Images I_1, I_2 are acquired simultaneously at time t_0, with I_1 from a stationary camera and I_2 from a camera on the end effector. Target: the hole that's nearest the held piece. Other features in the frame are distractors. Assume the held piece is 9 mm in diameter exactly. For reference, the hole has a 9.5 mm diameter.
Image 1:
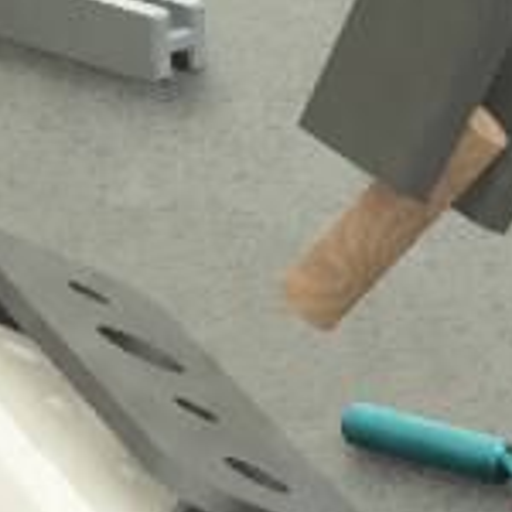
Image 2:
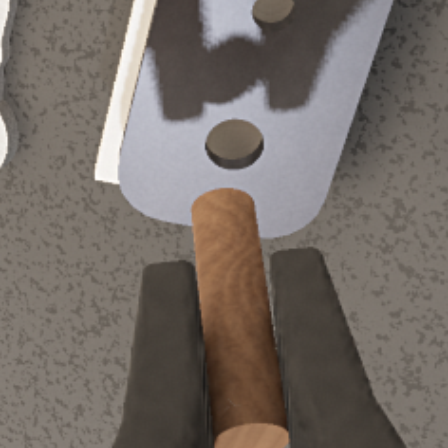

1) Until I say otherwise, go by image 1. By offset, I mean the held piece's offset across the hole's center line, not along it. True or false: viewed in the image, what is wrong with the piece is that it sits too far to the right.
False
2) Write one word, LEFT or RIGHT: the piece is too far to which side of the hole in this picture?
LEFT
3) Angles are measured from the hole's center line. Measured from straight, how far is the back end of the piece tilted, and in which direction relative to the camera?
12.6°, toward the camera
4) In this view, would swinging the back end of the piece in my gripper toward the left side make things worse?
No
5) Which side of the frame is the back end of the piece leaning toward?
Right
